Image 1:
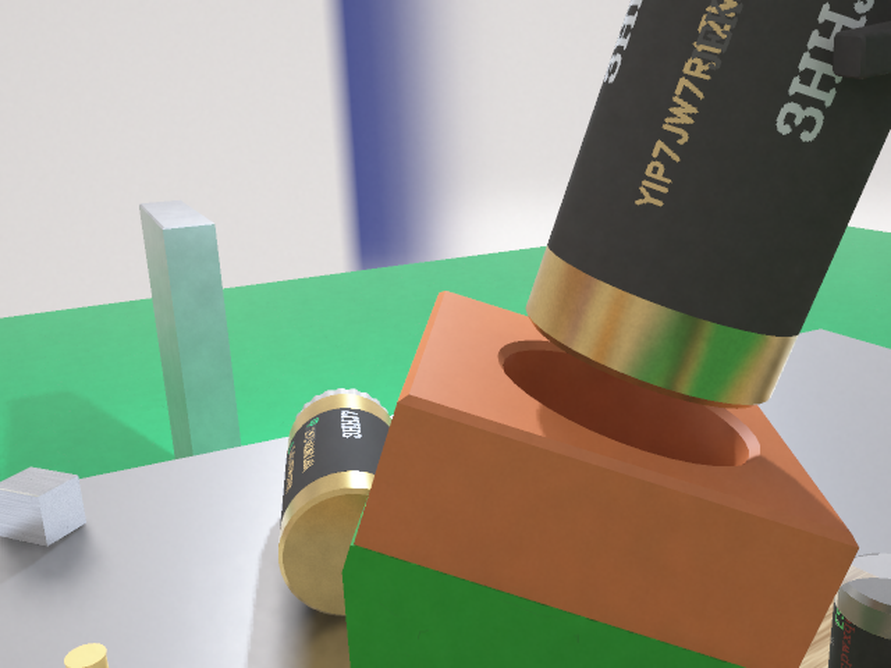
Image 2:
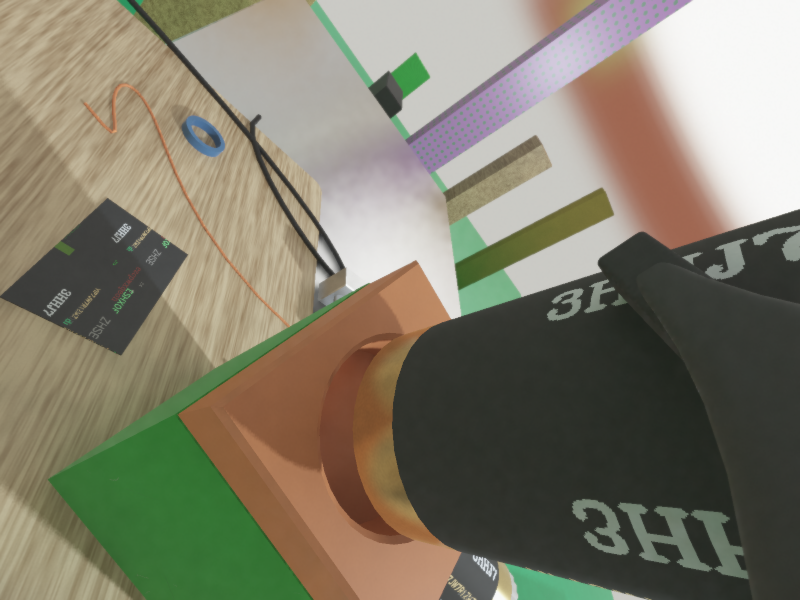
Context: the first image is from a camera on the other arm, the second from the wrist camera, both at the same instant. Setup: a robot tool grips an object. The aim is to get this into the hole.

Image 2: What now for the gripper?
It's lined up and straight, so push it straight in.
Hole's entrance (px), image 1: (626, 396)
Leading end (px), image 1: (643, 353)
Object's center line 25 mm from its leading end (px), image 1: (680, 257)
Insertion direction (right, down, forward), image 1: [-0.29, 0.91, 0.29]
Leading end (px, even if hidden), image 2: (428, 427)
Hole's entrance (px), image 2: (404, 428)
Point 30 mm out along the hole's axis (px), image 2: (474, 425)
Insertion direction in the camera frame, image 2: [-0.66, 0.28, 0.70]
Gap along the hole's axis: 11.6 mm
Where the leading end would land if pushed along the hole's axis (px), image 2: (404, 428)
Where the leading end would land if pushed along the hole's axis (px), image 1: (626, 396)
